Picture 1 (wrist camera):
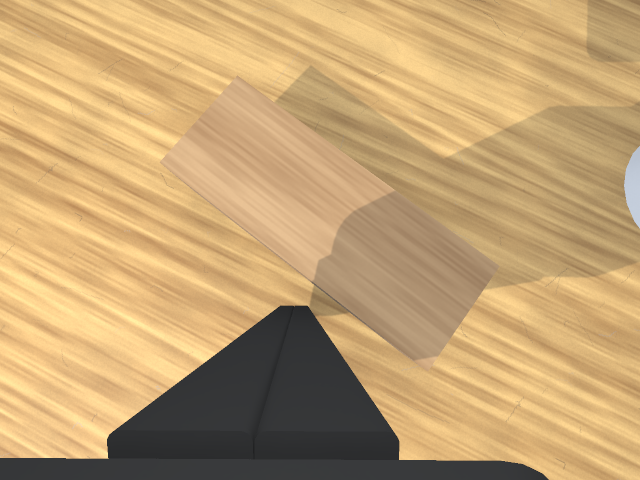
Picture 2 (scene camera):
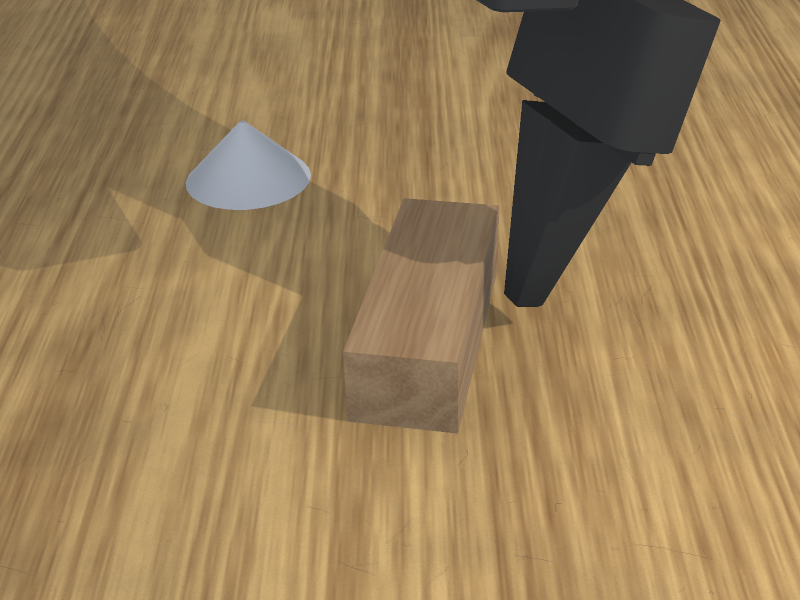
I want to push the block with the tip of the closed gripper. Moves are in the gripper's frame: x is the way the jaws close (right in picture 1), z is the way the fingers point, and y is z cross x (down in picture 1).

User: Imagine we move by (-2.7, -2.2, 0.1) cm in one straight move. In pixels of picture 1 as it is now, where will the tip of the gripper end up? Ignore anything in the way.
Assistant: (232, 271)

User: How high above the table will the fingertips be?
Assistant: 2.1 cm

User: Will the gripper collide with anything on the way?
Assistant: No

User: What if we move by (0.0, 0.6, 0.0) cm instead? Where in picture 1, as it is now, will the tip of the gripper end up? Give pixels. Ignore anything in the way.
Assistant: (294, 333)

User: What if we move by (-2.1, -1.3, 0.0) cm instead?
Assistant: (245, 292)

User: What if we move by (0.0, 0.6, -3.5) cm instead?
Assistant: (286, 378)

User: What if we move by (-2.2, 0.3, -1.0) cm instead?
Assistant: (238, 337)
